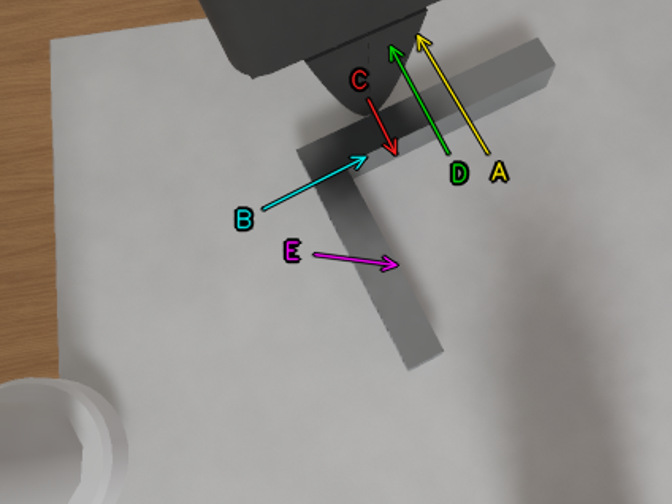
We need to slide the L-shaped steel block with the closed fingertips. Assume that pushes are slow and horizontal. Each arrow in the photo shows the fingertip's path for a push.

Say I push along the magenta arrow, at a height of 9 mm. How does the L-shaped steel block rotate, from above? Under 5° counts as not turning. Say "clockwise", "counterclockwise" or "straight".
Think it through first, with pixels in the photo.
The push goes from (314, 254) to (395, 265).
In the photo, it goes mostly right.
The center of mass is at (406, 178).
The push's line passes below the center of mass.
Pushing right, below the center of mass, turns it counterclockwise.
Answer: counterclockwise
